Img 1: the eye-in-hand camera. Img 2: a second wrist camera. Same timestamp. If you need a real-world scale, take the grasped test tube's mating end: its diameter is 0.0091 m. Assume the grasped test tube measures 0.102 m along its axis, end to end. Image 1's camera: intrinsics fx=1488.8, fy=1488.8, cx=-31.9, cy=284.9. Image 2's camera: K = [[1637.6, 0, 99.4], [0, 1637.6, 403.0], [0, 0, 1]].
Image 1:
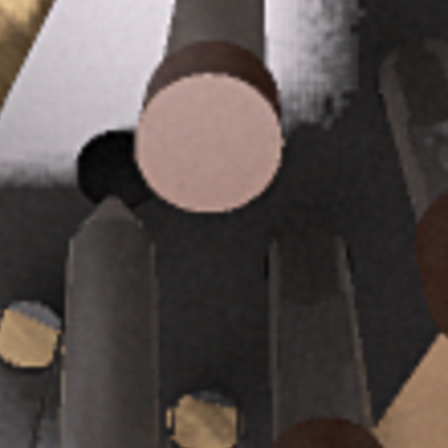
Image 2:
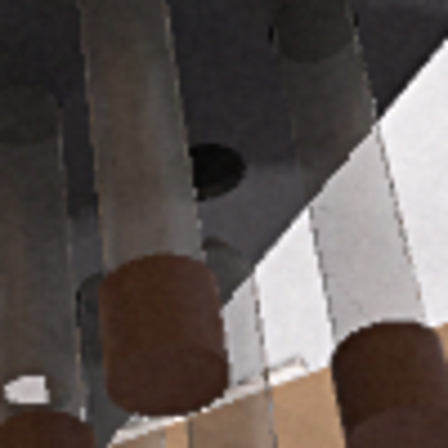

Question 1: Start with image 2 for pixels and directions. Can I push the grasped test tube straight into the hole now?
No. Tilt the grasped test tube's rear end 16° to the far side, pivoting on its leading end. Then slide it straight in.
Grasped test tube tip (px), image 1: (112, 205)
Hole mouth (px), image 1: (117, 171)
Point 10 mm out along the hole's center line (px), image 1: (110, 201)
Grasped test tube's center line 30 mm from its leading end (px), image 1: (109, 395)
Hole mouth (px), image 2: (205, 172)
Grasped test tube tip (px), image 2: (212, 243)
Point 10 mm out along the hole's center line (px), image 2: (214, 233)
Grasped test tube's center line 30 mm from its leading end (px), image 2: (228, 398)
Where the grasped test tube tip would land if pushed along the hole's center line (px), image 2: (202, 173)
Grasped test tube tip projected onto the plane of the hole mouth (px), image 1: (120, 170)
